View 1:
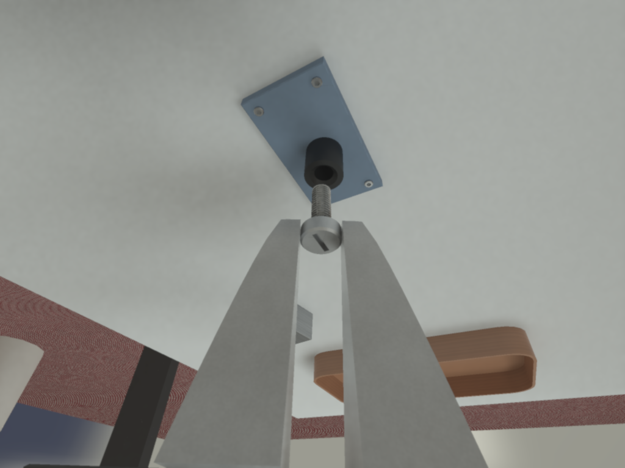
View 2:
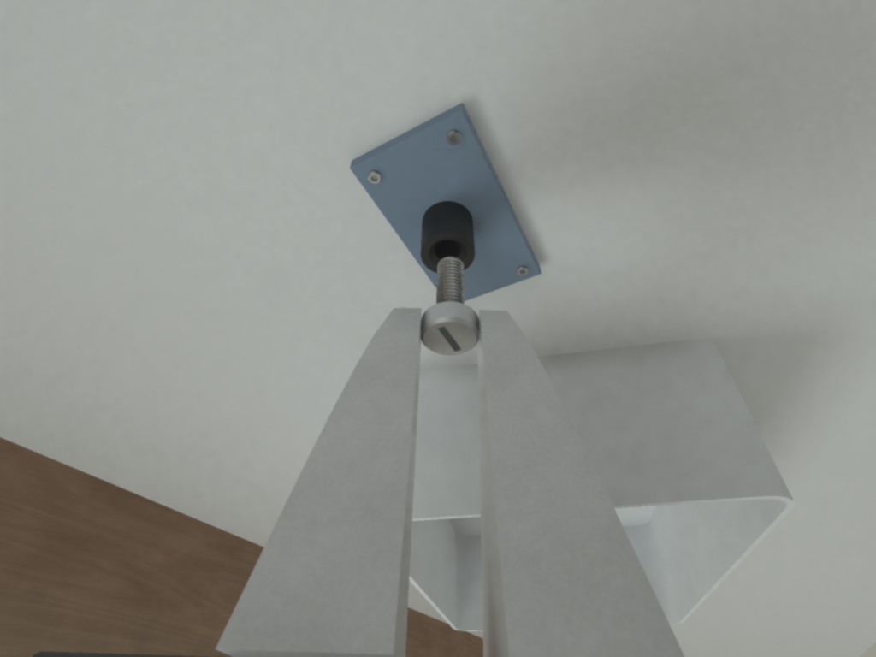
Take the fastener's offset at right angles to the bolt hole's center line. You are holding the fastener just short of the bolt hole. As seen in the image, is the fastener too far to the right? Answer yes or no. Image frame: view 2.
Yes

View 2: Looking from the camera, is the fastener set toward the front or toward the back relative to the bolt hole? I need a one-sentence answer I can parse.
It is set toward the front.

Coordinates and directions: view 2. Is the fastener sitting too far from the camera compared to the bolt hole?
No

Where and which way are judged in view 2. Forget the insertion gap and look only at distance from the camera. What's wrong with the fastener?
Too close to the camera.
